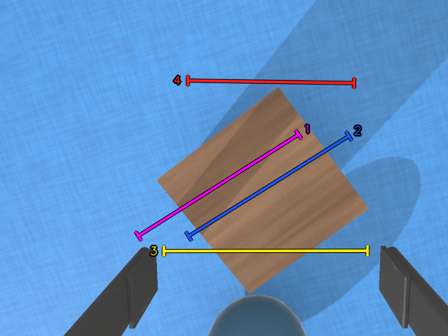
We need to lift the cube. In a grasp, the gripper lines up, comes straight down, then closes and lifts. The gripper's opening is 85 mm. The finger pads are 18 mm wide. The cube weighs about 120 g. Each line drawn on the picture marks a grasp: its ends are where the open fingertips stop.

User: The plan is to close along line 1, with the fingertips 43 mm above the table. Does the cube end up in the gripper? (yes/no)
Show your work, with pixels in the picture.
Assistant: Open fingertips: (138, 235) and (298, 134)
Way in: a finger hits the cube at (293, 117).
Answer: no
